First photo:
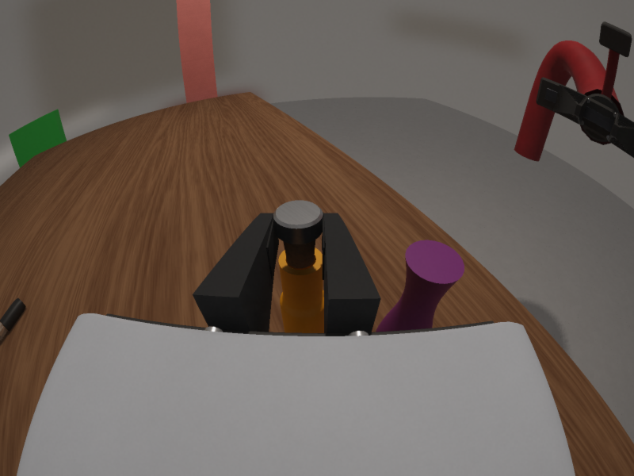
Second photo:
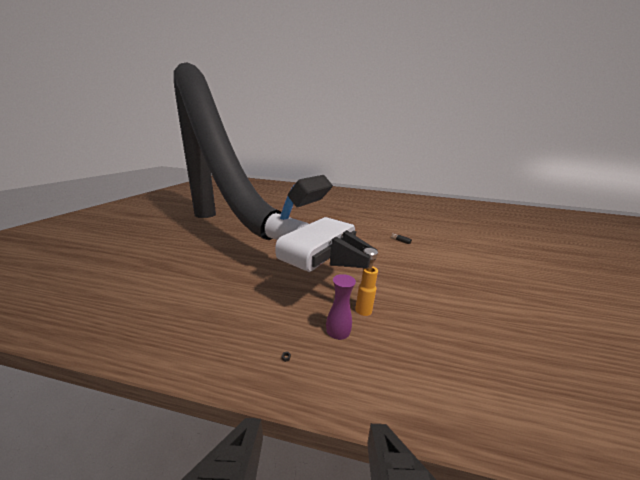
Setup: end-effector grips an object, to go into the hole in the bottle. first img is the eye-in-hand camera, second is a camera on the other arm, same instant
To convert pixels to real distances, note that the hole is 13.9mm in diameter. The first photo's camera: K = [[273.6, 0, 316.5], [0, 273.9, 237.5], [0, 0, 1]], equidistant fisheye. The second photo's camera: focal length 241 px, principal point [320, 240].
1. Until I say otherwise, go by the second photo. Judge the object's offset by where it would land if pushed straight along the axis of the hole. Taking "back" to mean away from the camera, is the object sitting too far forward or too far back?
too far back
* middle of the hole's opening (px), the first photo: [300, 259]
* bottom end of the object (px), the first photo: [300, 259]
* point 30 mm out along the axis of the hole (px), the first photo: [298, 202]
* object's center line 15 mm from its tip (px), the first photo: [298, 231]
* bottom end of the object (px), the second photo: [368, 266]
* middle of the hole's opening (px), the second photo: [370, 269]
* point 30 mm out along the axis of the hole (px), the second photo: [373, 250]
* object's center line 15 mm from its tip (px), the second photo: [369, 257]
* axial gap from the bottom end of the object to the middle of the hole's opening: 4 mm
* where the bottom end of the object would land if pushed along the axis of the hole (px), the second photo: [367, 268]
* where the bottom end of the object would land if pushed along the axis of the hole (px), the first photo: [300, 265]
